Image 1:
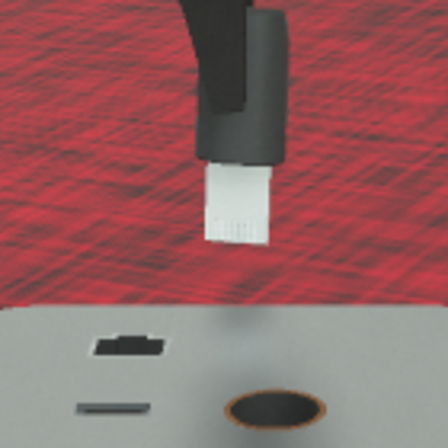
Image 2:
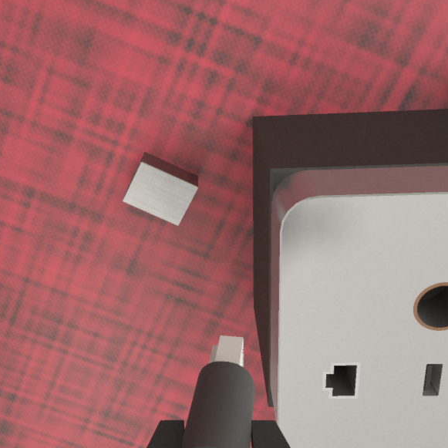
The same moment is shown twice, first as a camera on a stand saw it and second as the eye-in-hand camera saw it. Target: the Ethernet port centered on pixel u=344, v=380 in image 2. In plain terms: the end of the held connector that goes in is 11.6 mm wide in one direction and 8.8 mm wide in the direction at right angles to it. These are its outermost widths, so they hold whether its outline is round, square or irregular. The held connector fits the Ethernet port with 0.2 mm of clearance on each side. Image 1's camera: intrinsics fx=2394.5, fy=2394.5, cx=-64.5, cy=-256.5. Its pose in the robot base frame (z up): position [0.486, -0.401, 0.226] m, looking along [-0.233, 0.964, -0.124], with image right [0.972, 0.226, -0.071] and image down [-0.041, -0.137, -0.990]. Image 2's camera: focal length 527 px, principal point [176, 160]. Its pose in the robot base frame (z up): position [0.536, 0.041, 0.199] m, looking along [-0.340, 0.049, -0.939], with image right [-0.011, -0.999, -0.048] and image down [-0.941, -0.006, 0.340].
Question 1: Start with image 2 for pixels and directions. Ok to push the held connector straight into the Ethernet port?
Not yet. Swing the held connector's tail end 7.5° to the right and 6.5° away from the viewer, pivoting on its tip. Shift the held connector 30.9 mm to the right and 23.2 mm away from the viewer. Then guide it straight in.
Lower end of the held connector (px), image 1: [236, 239]
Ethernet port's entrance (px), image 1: [129, 347]
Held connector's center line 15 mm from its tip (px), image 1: [239, 159]
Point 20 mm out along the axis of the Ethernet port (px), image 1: [122, 237]
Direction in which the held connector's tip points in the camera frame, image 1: [-0.04, 1.00, -0.01]
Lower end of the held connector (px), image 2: [232, 353]
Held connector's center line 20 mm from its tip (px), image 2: [224, 401]
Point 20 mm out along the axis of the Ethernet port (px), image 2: [362, 434]
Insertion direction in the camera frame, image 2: [0.05, -0.34, 0.94]
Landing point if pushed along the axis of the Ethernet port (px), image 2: [230, 336]
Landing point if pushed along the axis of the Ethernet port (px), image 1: [238, 277]
